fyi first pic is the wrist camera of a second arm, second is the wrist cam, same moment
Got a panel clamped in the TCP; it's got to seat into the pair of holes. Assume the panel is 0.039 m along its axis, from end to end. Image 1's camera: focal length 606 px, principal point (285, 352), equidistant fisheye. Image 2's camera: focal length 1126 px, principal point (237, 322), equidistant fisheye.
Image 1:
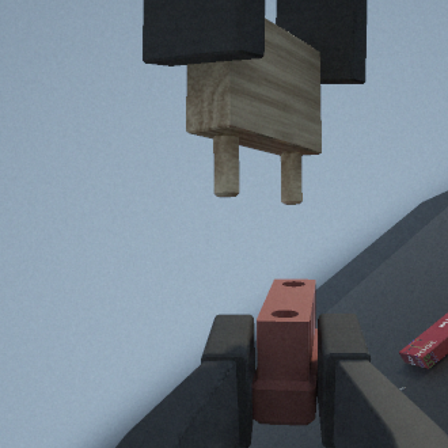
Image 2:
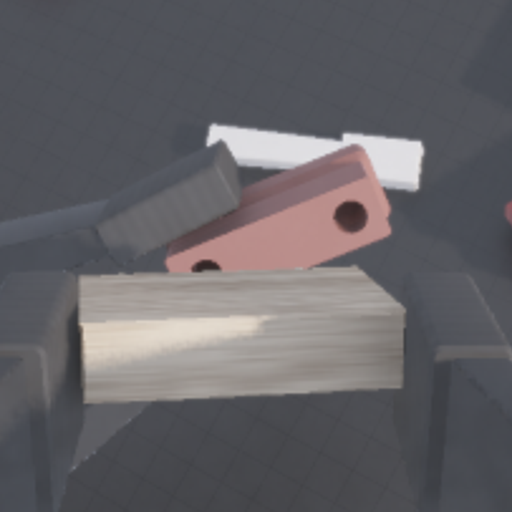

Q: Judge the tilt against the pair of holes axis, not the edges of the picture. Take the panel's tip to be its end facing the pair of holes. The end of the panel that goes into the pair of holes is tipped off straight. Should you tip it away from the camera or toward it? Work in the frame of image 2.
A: toward

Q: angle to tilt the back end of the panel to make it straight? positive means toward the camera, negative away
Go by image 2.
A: -5.5°

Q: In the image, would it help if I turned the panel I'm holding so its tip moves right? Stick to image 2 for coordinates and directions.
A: Yes

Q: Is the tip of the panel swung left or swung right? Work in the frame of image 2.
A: It's swung left.

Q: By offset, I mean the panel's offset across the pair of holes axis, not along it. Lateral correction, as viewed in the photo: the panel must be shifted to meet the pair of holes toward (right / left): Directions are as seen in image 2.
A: Right

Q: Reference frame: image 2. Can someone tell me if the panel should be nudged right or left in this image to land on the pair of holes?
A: It should be nudged right.

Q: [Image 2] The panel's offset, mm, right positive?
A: -10.9 mm

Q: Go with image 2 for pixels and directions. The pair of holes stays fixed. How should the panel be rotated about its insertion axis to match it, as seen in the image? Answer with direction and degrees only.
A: counterclockwise 23.4 degrees
